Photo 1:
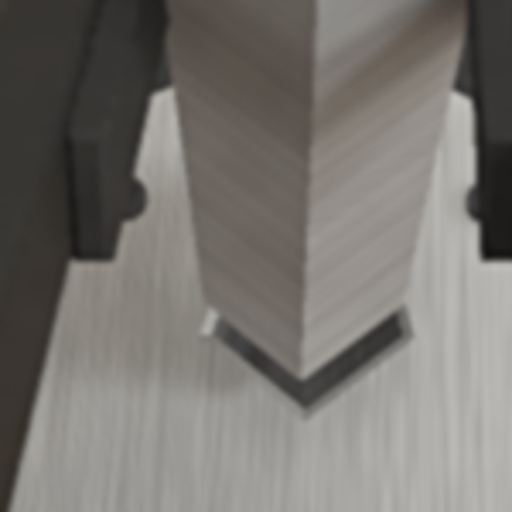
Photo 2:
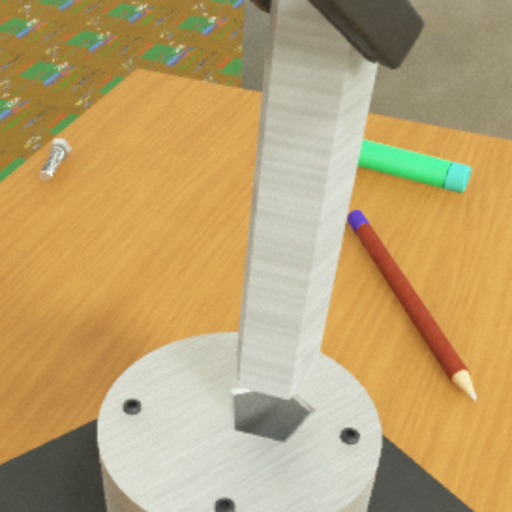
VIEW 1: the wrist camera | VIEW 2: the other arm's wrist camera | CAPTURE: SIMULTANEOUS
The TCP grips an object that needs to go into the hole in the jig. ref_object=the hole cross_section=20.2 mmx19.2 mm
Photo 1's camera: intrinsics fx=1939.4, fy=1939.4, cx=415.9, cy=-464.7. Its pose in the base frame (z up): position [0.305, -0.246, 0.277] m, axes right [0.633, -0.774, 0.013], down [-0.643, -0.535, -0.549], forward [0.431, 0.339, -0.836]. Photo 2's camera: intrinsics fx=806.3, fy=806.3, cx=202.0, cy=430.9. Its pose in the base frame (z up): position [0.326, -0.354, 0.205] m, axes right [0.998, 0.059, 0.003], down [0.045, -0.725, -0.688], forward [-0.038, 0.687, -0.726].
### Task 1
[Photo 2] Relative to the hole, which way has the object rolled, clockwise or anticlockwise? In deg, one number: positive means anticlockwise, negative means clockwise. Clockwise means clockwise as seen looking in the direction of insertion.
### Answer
0

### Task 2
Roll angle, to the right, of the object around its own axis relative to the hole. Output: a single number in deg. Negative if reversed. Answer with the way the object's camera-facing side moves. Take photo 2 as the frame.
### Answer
0

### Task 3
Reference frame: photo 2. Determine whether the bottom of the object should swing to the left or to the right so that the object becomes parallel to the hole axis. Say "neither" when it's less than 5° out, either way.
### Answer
neither

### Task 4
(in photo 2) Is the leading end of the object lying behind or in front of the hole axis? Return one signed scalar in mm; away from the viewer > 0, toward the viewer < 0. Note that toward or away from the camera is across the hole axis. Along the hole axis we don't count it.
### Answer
0

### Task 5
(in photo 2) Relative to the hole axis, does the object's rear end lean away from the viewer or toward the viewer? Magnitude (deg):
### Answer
Toward, 1°

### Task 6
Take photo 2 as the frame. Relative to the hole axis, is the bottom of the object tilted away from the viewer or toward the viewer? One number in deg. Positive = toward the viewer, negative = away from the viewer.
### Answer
-1
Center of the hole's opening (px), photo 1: (308, 299)
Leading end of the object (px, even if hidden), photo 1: (304, 271)
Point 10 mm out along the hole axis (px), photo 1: (305, 278)
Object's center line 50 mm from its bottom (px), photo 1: (310, 115)
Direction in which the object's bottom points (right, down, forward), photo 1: [-0.06, 0.56, 0.83]
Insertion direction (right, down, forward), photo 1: [-0.01, 0.55, 0.84]
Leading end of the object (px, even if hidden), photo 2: (271, 373)
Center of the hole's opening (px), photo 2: (268, 409)
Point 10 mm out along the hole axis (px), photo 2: (271, 380)
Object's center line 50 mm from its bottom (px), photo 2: (299, 187)
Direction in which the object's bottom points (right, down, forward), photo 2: [-0.04, 0.67, 0.74]
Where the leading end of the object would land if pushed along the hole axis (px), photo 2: (268, 409)
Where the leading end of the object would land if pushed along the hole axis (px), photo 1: (308, 298)

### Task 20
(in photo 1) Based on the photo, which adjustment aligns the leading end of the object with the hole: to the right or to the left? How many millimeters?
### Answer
0 mm

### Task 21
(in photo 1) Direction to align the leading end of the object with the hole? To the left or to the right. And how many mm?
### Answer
0 mm
